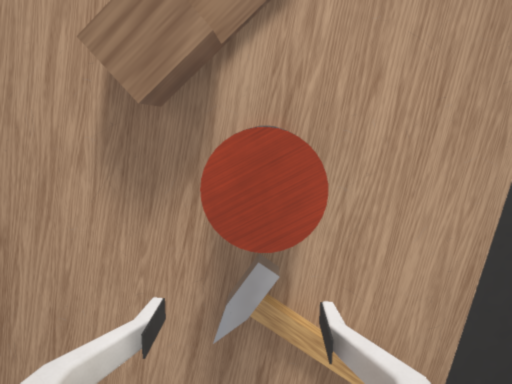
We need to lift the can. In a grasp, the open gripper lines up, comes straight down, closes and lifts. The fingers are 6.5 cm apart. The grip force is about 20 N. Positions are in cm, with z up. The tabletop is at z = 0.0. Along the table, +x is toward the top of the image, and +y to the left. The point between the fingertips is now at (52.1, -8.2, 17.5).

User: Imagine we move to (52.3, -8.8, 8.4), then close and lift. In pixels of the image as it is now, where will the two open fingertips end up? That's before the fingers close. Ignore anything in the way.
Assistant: (212, 239) and (309, 241)

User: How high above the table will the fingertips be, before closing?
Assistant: 8.4 cm

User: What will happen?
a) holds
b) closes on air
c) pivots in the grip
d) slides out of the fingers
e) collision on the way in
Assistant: d

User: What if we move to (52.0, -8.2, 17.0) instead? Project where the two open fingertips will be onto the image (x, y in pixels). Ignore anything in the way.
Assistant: (169, 305) and (318, 309)

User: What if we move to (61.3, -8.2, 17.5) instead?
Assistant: (155, 85) and (327, 86)

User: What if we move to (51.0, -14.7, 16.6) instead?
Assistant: (315, 324) and (462, 327)

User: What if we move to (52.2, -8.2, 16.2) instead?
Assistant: (173, 292) and (315, 296)
